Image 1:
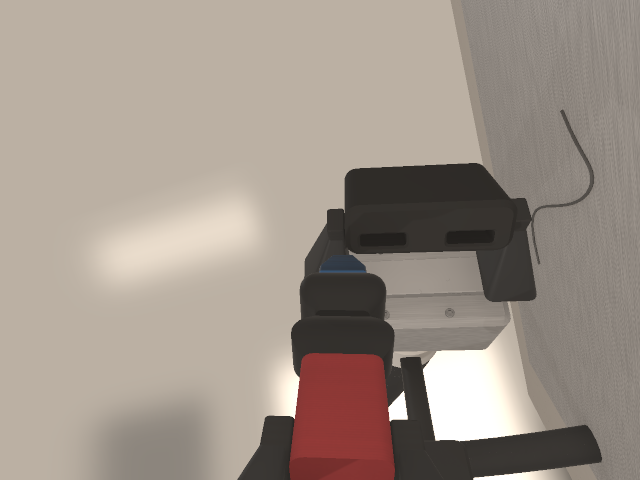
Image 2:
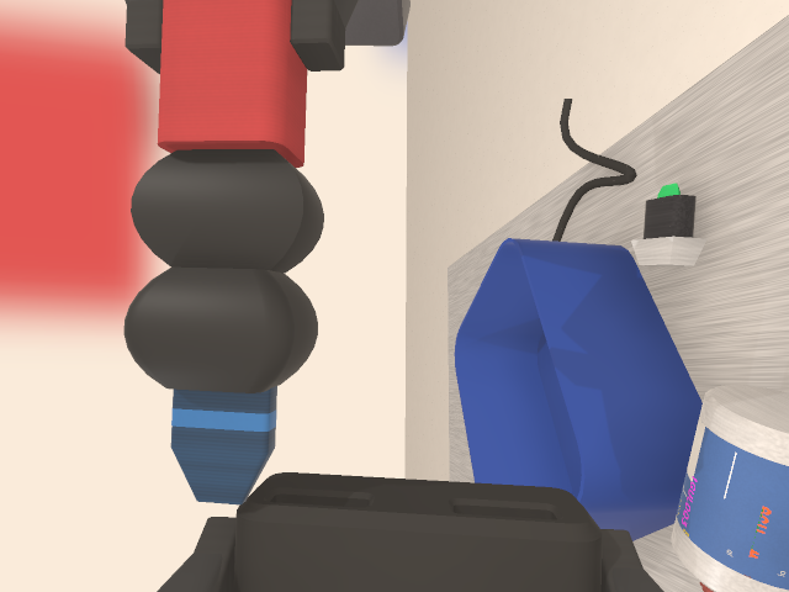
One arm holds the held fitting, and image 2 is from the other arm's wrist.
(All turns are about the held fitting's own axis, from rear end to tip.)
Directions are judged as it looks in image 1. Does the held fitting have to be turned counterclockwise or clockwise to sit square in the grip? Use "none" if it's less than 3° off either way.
none
